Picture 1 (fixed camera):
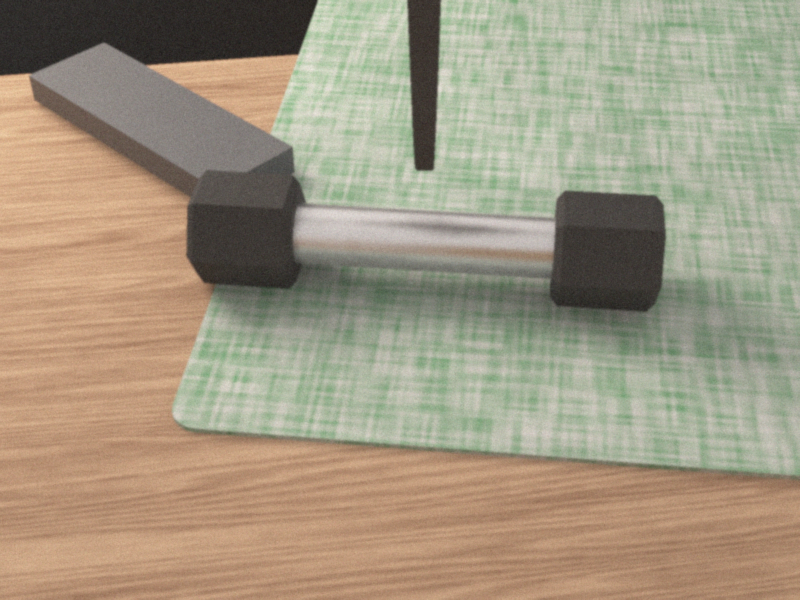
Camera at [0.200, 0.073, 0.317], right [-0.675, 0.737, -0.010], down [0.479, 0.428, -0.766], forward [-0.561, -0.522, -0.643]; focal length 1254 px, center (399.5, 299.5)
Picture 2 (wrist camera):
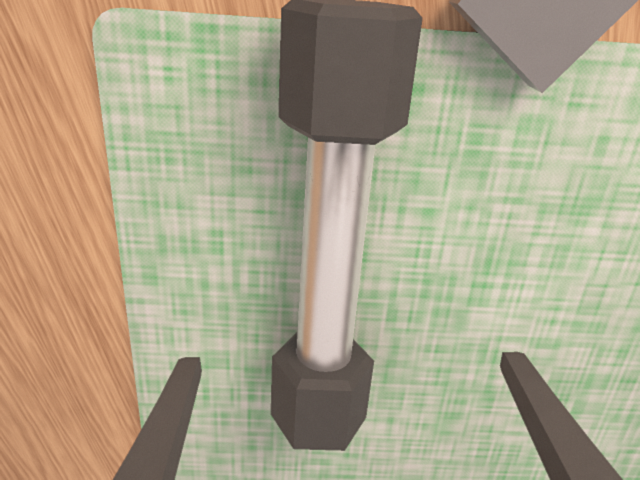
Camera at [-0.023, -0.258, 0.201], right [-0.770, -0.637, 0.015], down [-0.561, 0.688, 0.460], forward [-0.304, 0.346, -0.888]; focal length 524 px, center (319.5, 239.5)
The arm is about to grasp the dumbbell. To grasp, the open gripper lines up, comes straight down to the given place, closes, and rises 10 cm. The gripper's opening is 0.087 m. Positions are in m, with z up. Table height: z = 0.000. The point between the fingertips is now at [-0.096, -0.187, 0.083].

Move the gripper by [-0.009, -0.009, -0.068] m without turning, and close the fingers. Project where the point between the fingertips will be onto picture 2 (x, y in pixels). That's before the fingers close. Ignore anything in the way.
[371, 247]

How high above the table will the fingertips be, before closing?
0.015 m

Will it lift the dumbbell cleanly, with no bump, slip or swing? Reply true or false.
true

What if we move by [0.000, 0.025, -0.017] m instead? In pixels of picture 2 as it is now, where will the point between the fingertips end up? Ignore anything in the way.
[299, 372]

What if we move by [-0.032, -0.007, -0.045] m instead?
[417, 313]
